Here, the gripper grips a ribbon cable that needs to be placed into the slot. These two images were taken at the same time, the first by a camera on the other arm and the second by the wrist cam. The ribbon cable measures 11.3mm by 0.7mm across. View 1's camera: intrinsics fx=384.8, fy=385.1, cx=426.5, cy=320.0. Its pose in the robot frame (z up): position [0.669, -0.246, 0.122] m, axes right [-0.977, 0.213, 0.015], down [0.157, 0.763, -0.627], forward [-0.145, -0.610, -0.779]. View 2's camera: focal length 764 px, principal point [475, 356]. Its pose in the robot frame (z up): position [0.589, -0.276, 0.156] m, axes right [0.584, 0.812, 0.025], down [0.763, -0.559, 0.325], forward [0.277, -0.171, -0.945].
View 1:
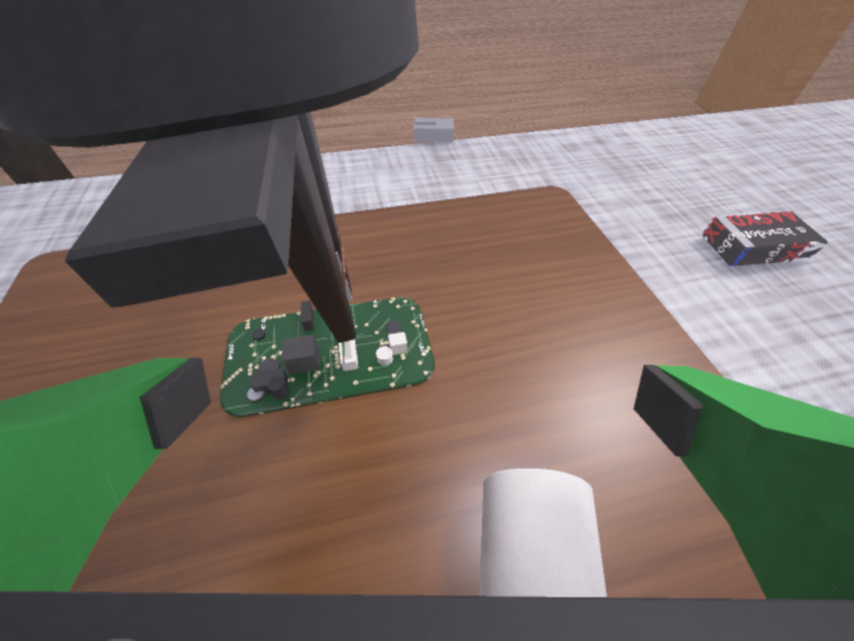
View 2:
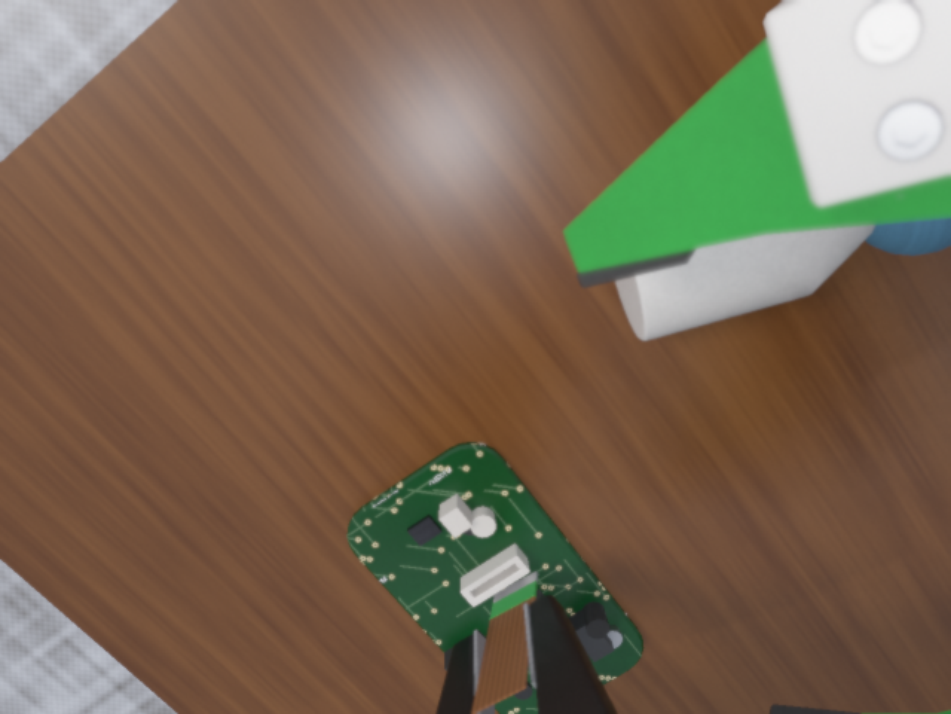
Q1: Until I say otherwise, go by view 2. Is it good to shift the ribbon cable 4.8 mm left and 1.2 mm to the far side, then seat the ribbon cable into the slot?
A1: Not yet. Swing the ribbon cable's back end 8° right and 6° to the far side, pivoting on its leading end. Then make that move, and push it straight in.
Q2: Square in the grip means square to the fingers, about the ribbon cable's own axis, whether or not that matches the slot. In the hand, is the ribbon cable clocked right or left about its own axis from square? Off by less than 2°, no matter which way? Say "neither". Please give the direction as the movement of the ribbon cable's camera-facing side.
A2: neither
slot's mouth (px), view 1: [346, 343]
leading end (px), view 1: [342, 350]
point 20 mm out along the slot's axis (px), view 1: [337, 307]
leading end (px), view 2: [516, 583]
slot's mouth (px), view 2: [494, 581]
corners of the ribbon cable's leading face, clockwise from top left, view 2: [494, 593], [536, 570], [538, 573], [496, 596]
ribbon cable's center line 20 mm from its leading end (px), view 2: [508, 636]
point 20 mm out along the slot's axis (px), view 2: [499, 640]
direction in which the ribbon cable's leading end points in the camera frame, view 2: [0.13, -0.23, 0.96]
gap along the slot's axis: 3.2 mm
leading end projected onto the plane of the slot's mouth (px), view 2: [515, 575]
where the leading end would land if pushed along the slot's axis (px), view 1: [344, 355]
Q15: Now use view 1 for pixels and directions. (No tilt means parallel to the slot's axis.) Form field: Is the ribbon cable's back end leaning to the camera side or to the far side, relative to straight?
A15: The back end leans 3° to the far side.
